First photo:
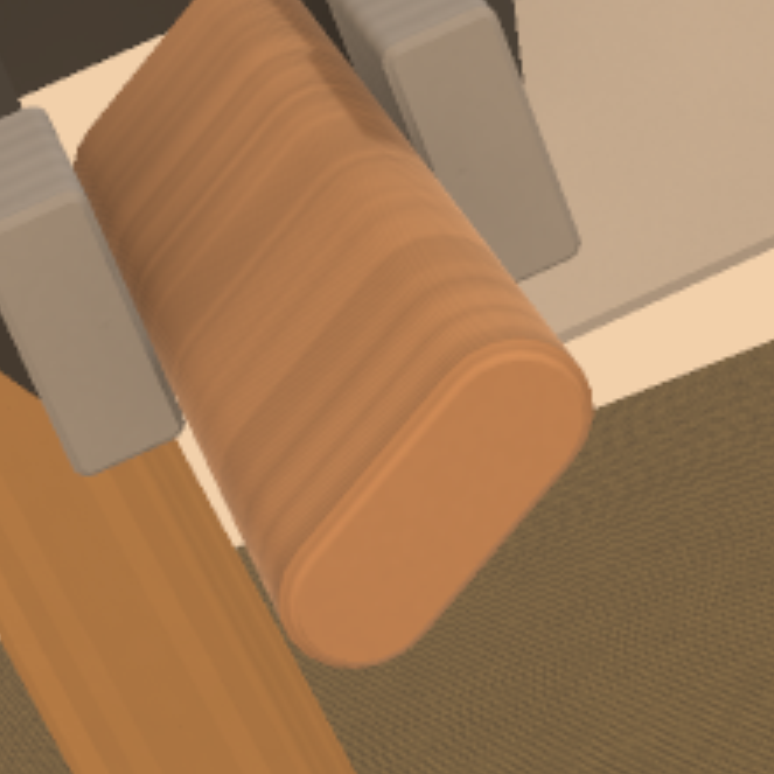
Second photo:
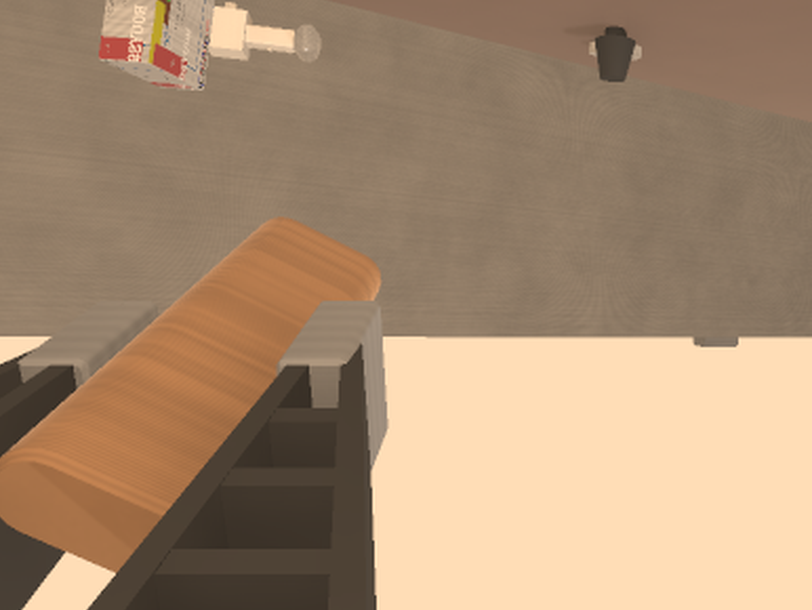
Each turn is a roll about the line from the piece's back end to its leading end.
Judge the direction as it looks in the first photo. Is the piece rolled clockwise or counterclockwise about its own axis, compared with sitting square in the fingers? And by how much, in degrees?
Counterclockwise, 28.9°
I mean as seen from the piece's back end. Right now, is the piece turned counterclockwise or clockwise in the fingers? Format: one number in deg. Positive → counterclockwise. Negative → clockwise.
-28.9
